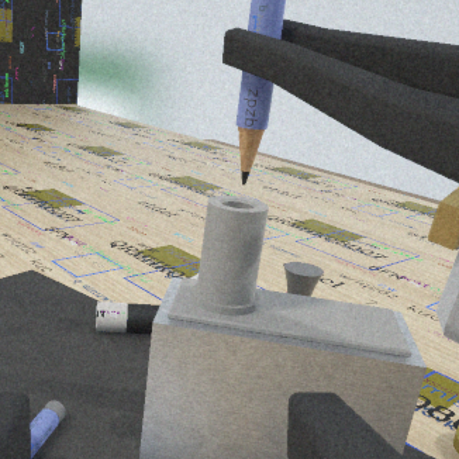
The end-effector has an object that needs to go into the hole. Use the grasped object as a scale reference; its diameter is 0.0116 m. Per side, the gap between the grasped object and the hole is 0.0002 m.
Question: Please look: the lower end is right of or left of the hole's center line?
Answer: Right

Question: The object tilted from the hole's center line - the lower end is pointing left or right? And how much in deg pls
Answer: Right, 1°

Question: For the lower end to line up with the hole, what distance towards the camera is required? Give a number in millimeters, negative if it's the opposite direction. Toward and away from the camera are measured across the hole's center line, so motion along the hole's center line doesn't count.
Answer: 5

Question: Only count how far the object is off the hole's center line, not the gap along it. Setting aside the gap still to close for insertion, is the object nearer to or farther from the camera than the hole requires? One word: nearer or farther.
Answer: farther

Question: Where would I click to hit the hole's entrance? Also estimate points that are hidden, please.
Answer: (238, 203)

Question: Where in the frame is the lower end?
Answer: (243, 184)

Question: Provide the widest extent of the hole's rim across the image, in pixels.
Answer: 32 px

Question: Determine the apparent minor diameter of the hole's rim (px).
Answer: 8 px

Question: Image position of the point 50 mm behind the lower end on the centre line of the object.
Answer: (262, 43)

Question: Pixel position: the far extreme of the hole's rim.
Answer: (238, 199)

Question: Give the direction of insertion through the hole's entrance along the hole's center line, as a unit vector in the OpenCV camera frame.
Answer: [-0.09, 0.93, 0.35]

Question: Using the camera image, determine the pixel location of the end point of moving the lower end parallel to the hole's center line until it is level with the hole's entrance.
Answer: (241, 200)
